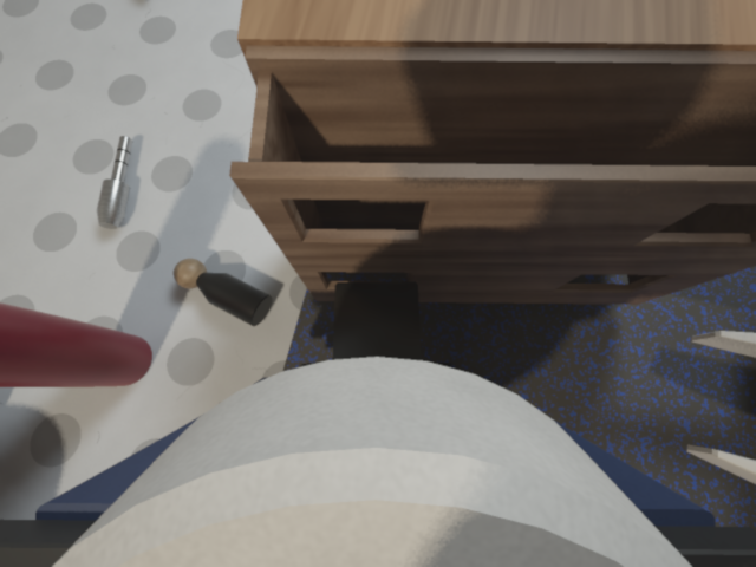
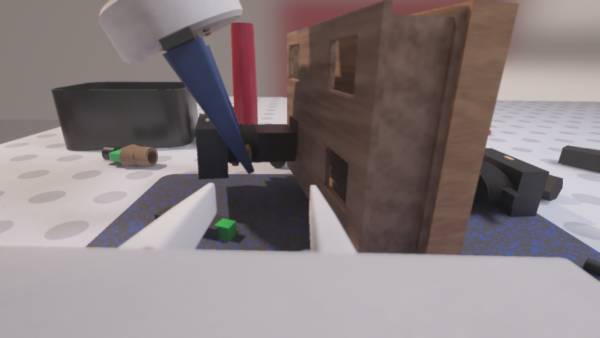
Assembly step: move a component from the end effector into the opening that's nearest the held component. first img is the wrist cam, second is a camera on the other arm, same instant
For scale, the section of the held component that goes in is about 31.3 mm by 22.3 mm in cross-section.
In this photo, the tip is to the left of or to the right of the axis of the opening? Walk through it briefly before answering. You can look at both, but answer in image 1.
Tip at [376, 289], opening at [366, 281]
Gap along the axis ≈ 1.8 mm
Pushed straight in, it lands at [376, 285]
Its miss has a component of 10.7 px to the right
Scale that way ≈ 2.5 px/mm
Offset = 10.7 / 2.5 = 4.3 mm
So: Right
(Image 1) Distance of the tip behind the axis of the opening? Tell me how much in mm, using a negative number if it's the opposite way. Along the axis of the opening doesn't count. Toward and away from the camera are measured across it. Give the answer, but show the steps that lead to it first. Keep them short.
Image 1: tip at [376, 289], opening at [366, 281]
Image 2: tip at [292, 141], opening at [293, 133]
Let g be the gap along the axis, d the offset away from image 1's camera, and s the offset to the right in image 1
s ≈ 4.3 mm
In image 1 it looks 3.2 mm out along the axis: 0.96 g + 0.28 d = 3.2
In image 2 it looks 6.4 mm across the axis (down is positive): 0.97 d + 0.25 s = 6.4
Solving: g = 1.7 mm, d = 5.5 mm
So: 5.5
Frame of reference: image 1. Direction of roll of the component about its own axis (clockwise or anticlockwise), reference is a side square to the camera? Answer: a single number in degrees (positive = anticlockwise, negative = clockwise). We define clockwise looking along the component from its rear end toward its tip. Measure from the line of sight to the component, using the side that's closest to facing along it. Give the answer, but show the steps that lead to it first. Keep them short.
Across its tip, its midline runs from [339, 290] to [413, 289]
Square to the camera, that would run from [339, 290] to [413, 289]
So it's rolled about 0°
So: 0
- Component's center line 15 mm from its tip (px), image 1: [376, 326]
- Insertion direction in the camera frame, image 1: [0.01, -0.96, 0.27]
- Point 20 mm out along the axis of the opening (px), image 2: [268, 134]
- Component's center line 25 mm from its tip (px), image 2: [260, 142]
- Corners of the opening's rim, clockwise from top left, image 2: [288, 115], [298, 123], [297, 153], [288, 142]
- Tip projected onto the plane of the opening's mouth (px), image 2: [294, 141]
